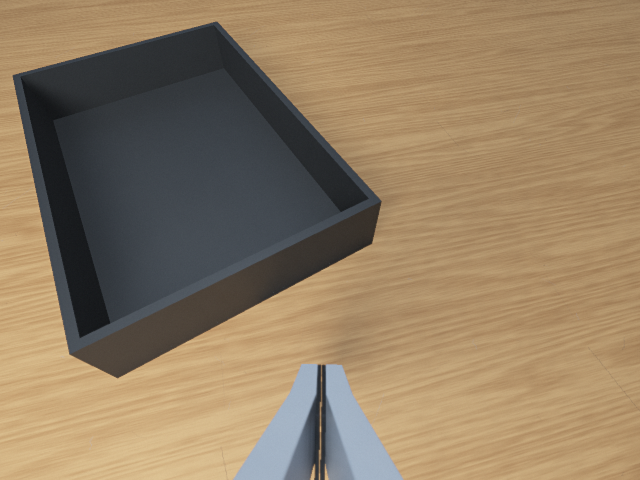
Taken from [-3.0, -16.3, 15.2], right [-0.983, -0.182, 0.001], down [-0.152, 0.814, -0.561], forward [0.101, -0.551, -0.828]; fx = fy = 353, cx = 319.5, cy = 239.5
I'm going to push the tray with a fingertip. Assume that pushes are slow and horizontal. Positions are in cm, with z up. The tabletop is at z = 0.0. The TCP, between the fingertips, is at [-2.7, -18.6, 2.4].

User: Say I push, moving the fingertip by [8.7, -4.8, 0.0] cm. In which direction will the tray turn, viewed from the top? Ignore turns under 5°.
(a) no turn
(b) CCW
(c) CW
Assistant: c

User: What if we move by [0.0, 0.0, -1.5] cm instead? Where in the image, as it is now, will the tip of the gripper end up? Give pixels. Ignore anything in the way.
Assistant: [321, 401]
